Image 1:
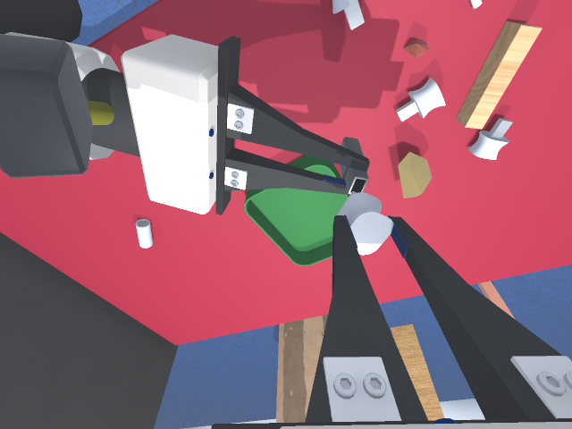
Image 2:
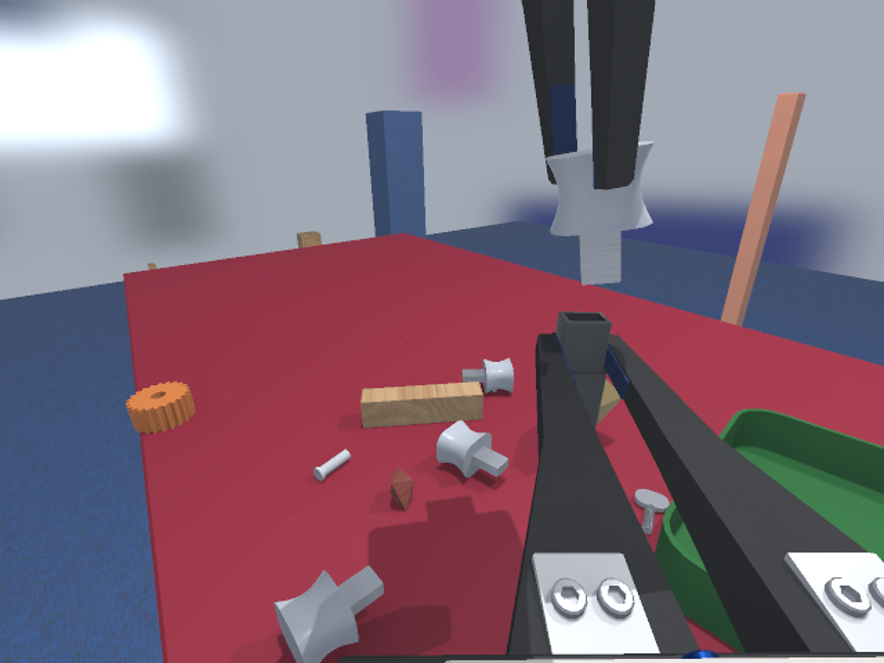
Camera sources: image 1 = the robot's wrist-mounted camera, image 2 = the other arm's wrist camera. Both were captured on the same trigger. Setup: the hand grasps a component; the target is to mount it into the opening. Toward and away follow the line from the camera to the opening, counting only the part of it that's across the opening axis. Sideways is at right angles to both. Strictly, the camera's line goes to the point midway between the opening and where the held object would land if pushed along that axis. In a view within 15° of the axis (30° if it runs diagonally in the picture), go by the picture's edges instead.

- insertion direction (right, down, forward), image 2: [-0.02, 0.91, 0.40]
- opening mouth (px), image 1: (358, 186)
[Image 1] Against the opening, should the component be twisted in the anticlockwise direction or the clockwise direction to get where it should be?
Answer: anticlockwise
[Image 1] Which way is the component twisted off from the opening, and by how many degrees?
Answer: Clockwise, 15°
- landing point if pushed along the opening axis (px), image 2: (592, 324)
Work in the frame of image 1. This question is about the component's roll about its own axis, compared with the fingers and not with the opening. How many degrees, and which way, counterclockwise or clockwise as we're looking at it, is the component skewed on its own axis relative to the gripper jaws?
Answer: 24 degrees clockwise
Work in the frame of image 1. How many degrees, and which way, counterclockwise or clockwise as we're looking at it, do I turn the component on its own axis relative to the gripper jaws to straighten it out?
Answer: 24 degrees counterclockwise
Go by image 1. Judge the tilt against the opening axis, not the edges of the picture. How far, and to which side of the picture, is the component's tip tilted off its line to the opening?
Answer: 6° to the left
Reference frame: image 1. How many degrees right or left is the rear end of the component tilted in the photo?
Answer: 6° right.
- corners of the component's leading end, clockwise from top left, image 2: (581, 279), (617, 276), (619, 282), (582, 285)
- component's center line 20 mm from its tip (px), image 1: (359, 216)
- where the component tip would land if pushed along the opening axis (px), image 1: (348, 185)
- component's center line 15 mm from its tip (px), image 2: (599, 233)
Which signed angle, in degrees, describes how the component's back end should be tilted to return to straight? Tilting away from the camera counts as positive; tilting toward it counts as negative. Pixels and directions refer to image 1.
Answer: +8°
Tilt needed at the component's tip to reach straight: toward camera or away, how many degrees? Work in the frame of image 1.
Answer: Toward, 8°
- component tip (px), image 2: (600, 280)
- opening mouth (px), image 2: (584, 316)
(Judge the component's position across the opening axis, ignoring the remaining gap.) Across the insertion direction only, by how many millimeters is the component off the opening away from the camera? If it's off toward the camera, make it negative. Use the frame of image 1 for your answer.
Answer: -3.0 mm
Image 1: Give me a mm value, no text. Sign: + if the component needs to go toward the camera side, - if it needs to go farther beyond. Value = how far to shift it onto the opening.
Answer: -3.0
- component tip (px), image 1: (351, 199)
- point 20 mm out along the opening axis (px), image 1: (363, 205)
